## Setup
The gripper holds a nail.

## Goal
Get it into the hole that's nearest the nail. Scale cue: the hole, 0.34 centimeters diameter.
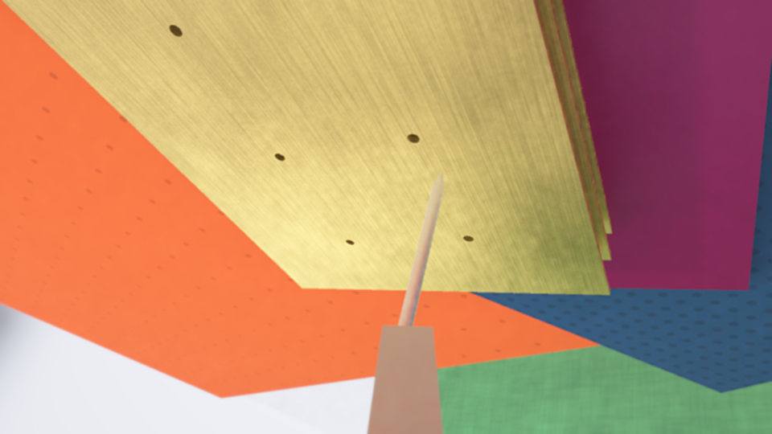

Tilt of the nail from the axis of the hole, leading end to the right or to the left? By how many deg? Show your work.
Leading end at (441, 172)
30 mm back along its center line: (417, 277)
If it were straight, that would be at (413, 274)
The difference has a component of 4.1 px to the right
At about 4.56 px/mm, that's 4.1 / 4.56 = 0.9 mm
Its rear end leans asin(0.9 / 30) = 2° that way, so its leading end points to the left
Answer: 2° left

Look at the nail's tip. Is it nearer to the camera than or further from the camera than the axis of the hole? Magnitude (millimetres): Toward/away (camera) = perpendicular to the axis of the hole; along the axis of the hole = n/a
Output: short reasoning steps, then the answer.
Leading end at (441, 172), hole at (413, 138)
Gap along the axis ≈ 9.3 mm
Pushed straight in, it lands at (449, 145)
Its miss has a component of 3.6 px nearer to the camera
Scale that way ≈ 2.6 px/mm
Offset = 3.6 / 2.6 = 1.4 mm
Answer: 1.4 mm nearer
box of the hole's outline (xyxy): [407, 133, 419, 143]
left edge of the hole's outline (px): (407, 136)
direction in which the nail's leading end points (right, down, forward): [0.24, -0.82, 0.53]
